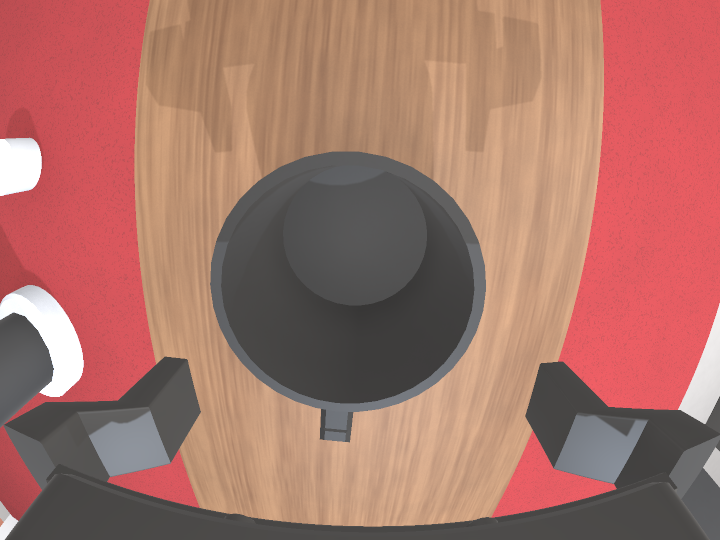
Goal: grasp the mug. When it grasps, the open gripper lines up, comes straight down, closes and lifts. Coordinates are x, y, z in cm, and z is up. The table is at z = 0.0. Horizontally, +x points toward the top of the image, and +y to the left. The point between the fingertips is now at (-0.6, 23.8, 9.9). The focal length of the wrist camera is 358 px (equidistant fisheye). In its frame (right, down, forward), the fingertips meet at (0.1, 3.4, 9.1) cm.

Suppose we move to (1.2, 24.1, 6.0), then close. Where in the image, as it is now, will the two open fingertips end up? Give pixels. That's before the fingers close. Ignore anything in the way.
(221, 285) and (490, 288)

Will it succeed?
Yes
